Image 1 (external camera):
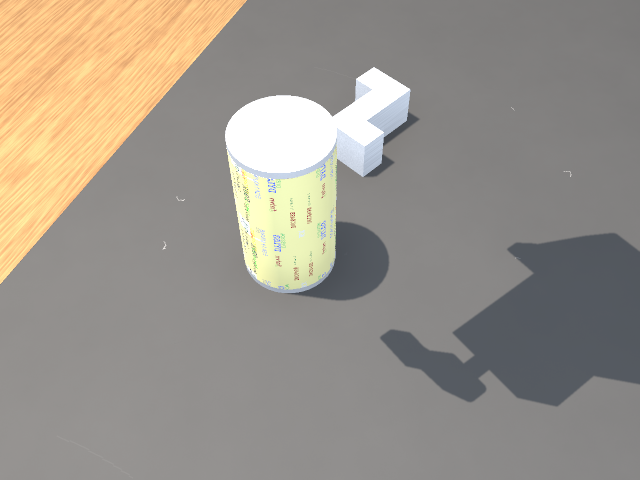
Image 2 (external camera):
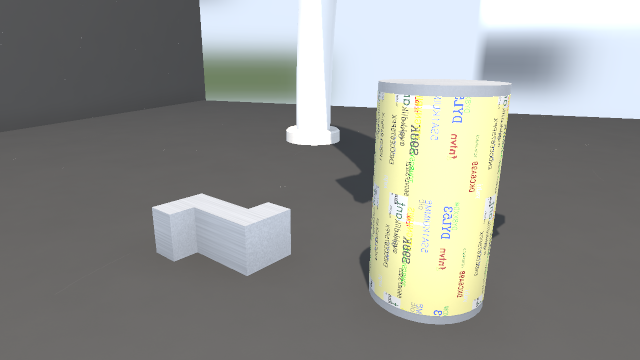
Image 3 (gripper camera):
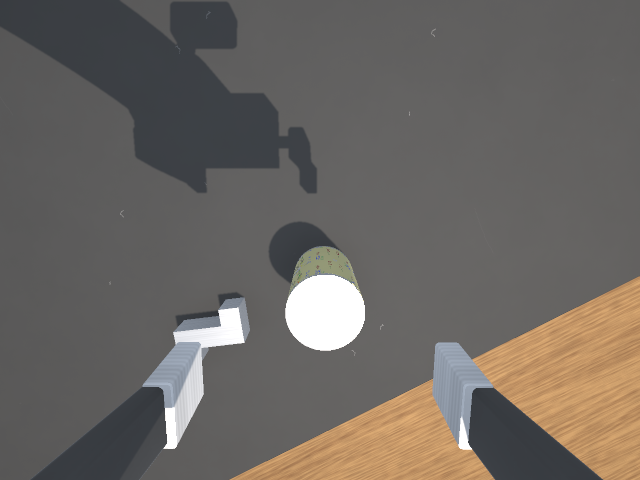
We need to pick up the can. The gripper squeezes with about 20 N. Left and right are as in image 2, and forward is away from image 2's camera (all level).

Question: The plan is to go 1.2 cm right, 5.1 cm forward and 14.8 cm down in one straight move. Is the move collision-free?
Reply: Yes
